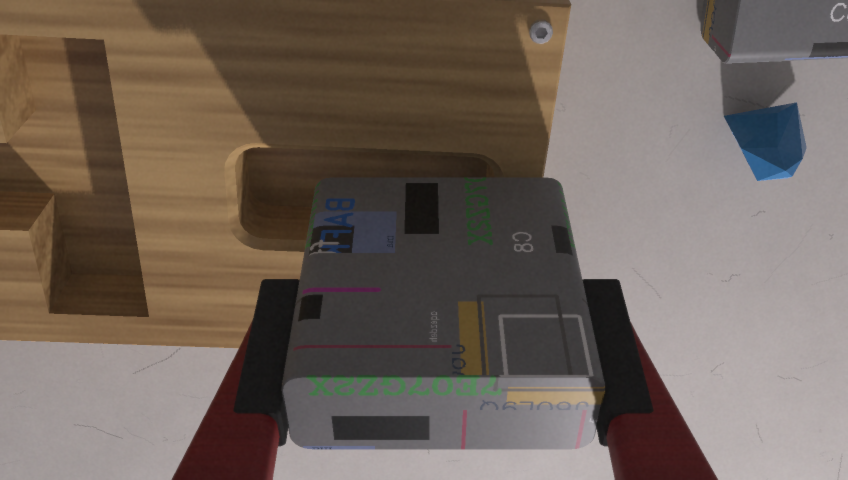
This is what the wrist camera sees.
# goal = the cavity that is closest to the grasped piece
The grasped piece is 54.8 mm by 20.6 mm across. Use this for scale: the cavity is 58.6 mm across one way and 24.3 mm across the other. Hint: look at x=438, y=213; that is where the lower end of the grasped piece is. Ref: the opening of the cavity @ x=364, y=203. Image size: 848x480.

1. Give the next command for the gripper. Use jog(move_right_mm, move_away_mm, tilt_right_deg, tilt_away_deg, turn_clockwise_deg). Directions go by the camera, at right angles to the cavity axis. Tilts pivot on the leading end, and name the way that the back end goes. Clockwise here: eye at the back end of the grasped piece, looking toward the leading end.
jog(-16.8, -0.5, 1, -7, 3)

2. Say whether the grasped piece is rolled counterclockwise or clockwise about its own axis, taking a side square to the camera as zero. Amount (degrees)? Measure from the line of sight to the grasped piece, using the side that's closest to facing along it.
1.6 degrees clockwise
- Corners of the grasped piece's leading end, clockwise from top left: x=313, y=176, x=564, y=176, x=554, y=247, x=321, y=247
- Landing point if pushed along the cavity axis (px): x=438, y=206
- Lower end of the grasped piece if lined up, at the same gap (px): x=364, y=210
